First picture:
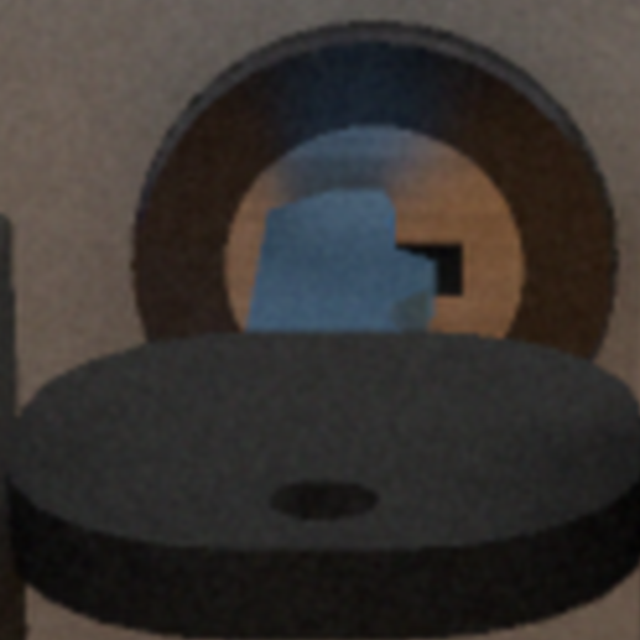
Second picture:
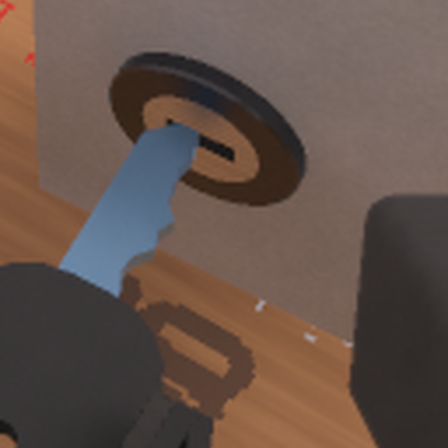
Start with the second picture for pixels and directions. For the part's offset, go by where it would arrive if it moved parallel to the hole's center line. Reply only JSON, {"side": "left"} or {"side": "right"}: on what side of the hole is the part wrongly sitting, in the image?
{"side": "left"}

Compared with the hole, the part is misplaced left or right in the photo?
Left

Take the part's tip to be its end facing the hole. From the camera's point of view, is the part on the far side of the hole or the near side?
The near side
